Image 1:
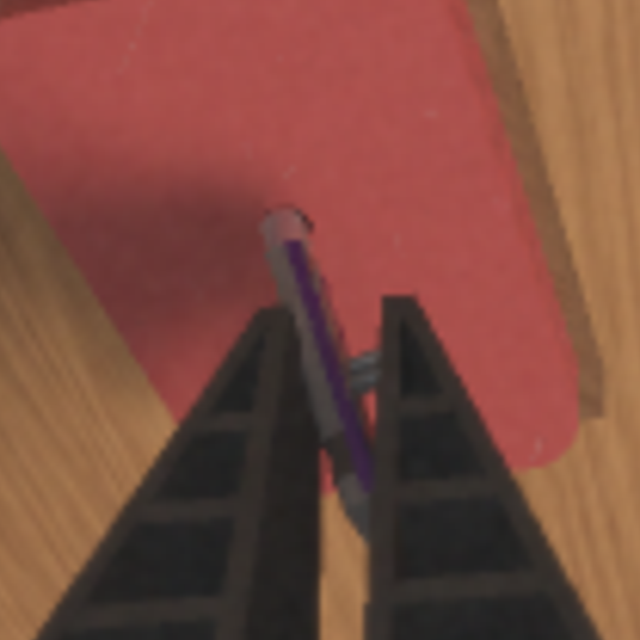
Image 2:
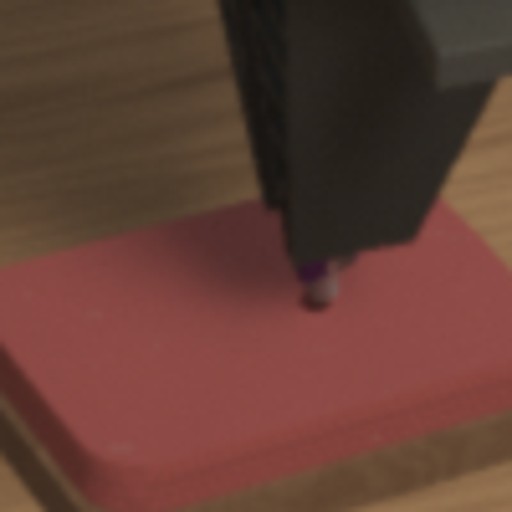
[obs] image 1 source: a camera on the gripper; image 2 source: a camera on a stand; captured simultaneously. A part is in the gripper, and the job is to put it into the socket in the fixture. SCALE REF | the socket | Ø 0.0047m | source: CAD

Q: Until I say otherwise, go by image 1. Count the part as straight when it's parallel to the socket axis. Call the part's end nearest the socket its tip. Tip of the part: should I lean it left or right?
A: Right.
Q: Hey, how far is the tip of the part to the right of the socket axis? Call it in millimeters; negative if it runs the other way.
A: -0.6
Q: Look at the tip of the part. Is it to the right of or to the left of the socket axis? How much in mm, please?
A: left, 0.6 mm
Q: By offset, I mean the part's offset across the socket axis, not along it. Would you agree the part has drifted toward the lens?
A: Yes
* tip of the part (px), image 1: [282, 224]
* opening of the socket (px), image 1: [288, 224]
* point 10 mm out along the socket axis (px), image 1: [270, 290]
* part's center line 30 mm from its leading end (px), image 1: [355, 455]
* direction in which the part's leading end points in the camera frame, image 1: [-0.31, -0.74, 0.60]
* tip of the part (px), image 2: [322, 289]
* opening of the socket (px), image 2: [313, 300]
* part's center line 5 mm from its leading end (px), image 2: [324, 270]
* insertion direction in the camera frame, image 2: [-0.02, 0.86, 0.50]
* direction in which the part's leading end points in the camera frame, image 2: [0.00, 0.61, 0.80]
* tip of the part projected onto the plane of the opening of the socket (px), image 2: [322, 298]
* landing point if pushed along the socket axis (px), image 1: [284, 214]
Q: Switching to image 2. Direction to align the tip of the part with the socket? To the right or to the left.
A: left
